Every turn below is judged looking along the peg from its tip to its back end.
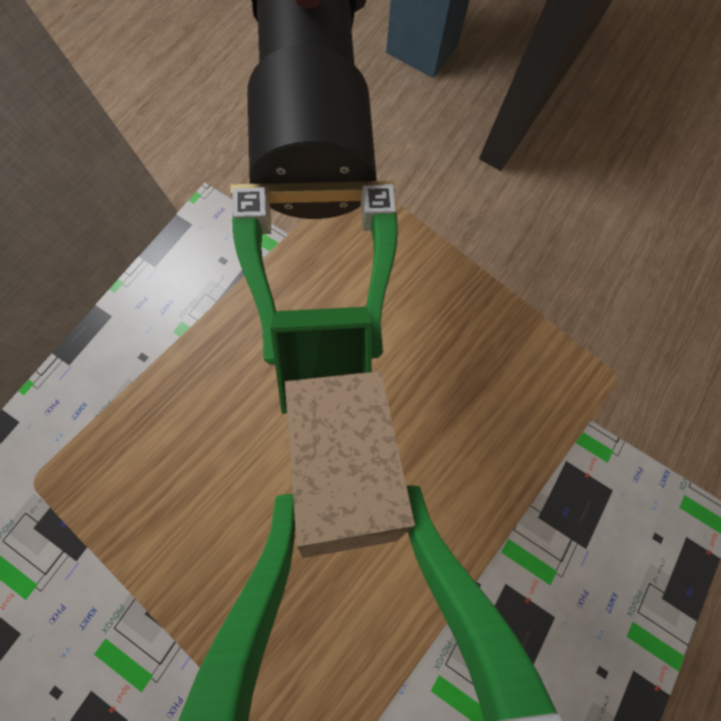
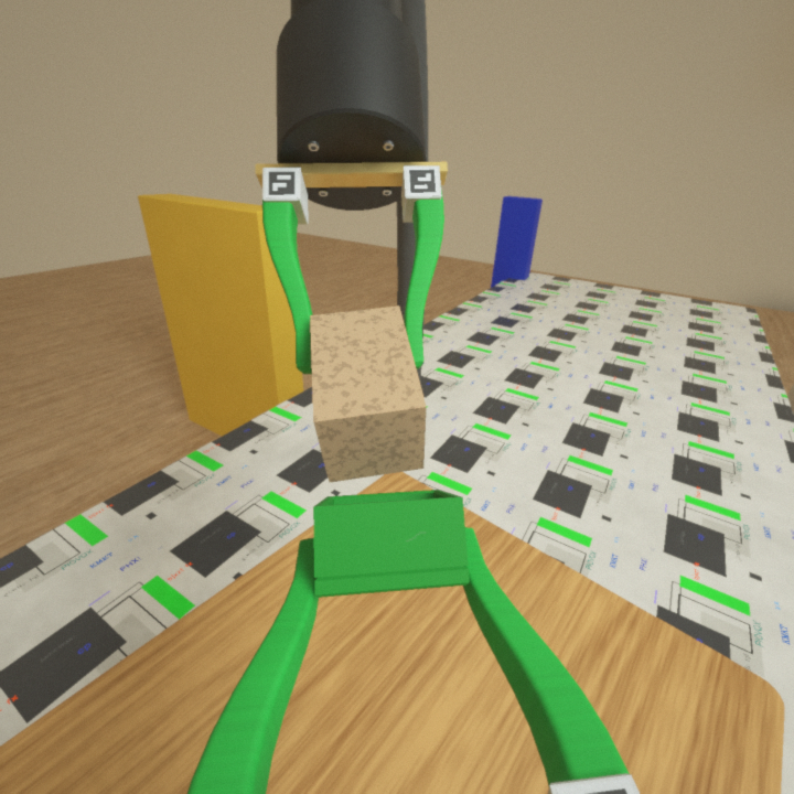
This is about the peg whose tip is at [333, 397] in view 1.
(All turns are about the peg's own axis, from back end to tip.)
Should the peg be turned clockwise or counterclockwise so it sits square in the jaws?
clockwise
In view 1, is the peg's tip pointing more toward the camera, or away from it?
away
